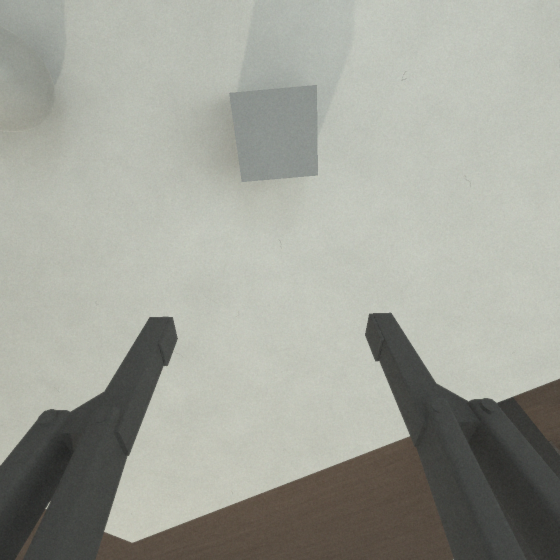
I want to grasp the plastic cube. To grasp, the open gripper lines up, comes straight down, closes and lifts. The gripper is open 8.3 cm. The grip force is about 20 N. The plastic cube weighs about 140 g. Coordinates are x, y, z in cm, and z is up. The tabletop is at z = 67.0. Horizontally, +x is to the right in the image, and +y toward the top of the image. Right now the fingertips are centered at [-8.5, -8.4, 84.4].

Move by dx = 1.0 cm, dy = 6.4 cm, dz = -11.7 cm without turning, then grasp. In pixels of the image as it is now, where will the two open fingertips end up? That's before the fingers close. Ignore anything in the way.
[220, 132] and [347, 132]

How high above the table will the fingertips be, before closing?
5.7 cm

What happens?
The fingers miss it, and close on air.
